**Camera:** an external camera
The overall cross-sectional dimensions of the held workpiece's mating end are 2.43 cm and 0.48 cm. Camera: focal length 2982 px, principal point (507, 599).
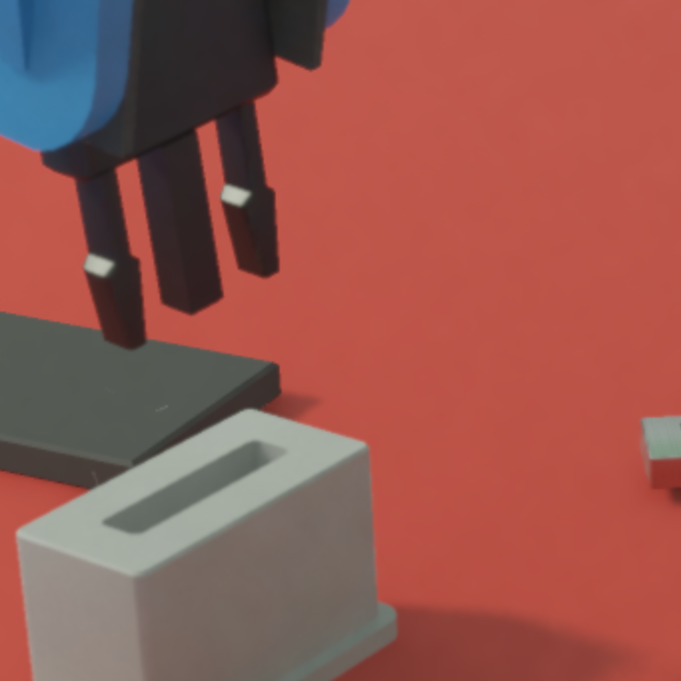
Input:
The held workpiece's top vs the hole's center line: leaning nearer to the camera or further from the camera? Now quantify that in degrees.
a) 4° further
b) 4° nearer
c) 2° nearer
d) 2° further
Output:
b
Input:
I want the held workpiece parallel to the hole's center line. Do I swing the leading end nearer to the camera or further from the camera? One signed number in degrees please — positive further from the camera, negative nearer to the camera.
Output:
-4
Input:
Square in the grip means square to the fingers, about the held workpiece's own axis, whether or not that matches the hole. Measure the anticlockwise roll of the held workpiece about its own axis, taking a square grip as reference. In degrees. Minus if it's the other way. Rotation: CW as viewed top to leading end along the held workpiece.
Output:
-10
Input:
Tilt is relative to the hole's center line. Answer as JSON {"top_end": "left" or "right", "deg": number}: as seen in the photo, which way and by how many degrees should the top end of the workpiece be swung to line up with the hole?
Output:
{"top_end": "right", "deg": 4}
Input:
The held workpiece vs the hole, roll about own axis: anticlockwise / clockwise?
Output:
clockwise
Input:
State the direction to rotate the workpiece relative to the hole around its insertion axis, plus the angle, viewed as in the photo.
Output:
counterclockwise, 6°
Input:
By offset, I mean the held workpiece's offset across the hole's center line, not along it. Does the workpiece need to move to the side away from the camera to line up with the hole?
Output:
No
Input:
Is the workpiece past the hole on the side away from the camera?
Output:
Yes
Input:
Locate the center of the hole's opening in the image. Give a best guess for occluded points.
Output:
(197, 486)
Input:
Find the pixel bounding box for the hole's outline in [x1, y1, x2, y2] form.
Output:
[96, 438, 293, 536]
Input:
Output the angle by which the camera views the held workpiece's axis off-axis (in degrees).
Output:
64
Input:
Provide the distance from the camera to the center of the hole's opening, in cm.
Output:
32.3 cm
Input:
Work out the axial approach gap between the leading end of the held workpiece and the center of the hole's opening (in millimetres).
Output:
18
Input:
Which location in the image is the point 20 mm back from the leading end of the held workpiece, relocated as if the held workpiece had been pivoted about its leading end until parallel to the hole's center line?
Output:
(178, 126)
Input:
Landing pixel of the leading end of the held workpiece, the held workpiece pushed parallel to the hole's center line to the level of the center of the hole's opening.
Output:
(205, 455)
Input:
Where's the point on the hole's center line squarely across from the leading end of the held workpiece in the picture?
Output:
(184, 333)
